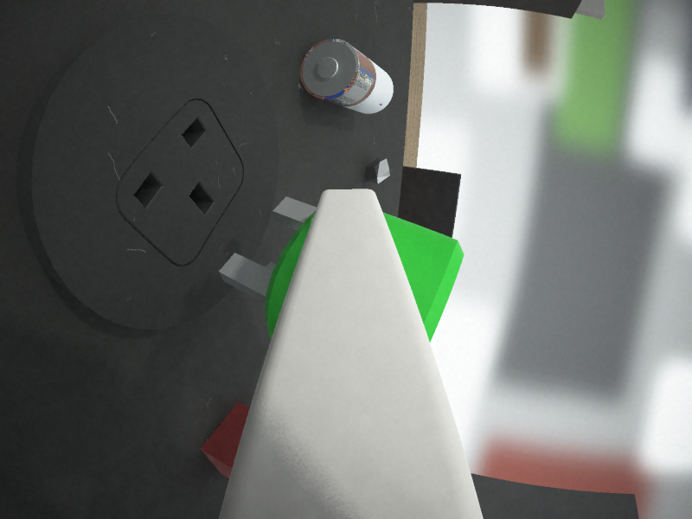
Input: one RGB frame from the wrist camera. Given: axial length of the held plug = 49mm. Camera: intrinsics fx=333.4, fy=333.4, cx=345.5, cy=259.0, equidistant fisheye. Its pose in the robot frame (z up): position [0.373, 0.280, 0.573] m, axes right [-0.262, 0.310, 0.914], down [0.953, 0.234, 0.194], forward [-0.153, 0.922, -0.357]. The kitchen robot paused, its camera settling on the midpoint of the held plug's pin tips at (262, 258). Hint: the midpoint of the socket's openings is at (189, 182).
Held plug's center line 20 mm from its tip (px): (324, 286)
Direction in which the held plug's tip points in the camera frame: [-0.88, -0.36, 0.30]
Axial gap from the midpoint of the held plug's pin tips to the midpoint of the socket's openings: 22.8 mm
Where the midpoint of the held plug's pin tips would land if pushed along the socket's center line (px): (205, 244)
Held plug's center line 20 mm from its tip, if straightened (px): (326, 273)
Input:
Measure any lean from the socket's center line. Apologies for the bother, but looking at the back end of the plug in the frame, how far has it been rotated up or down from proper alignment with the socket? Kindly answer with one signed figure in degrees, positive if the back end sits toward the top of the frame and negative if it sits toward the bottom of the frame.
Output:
-10°
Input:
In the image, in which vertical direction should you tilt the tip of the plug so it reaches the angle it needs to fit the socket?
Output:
Down
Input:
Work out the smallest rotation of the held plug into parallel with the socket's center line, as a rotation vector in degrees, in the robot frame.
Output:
[5, -9, 0]
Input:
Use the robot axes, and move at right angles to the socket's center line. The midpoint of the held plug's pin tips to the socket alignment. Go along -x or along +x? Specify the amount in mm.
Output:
14.5 mm -x
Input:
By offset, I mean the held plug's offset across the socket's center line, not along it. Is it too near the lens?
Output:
No
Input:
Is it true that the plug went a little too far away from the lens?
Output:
Yes
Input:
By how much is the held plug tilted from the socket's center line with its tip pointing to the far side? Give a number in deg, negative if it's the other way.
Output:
-3
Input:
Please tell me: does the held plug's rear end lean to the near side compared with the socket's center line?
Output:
No
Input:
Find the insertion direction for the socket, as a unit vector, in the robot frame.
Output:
[0.00, 0.00, -1.00]
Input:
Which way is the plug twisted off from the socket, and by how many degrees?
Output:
Clockwise, 10°
